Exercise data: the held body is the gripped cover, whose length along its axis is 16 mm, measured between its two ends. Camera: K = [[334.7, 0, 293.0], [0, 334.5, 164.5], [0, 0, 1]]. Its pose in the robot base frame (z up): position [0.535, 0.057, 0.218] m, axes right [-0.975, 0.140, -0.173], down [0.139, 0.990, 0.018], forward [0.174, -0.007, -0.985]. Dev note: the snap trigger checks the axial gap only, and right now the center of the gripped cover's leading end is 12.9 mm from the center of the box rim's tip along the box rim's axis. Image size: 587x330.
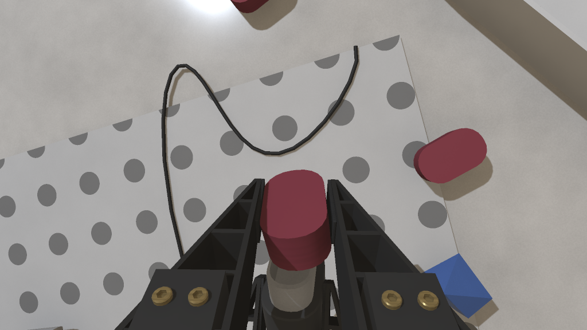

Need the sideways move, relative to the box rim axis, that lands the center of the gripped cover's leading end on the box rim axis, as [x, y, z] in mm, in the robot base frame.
[3.7, -0.2, 0.8]
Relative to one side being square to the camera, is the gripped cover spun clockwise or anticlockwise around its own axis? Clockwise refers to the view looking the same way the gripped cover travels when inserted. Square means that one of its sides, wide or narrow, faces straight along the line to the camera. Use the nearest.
Clockwise
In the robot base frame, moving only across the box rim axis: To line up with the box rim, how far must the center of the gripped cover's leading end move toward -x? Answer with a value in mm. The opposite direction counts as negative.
-3.7
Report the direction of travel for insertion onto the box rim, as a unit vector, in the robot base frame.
[0.15, 0.84, -0.52]
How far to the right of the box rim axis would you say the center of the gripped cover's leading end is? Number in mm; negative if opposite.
+3.8
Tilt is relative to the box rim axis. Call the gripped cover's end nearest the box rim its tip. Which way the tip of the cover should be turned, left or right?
It should be turned to the left.
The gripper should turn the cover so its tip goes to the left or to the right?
So the tip goes to the left.
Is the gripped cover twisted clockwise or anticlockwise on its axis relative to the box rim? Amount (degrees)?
Anticlockwise, 8 deg
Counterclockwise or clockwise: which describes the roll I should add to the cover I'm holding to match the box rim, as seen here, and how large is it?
Clockwise, 8°.
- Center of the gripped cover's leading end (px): [299, 231]
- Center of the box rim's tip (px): [292, 255]
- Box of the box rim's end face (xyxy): [266, 228, 315, 289]
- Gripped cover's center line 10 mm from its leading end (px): [295, 211]
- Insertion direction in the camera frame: [0.06, 0.84, 0.53]
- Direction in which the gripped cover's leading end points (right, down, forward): [0.16, 0.82, 0.54]
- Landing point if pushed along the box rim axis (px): [301, 254]
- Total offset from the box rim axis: 3.8 mm
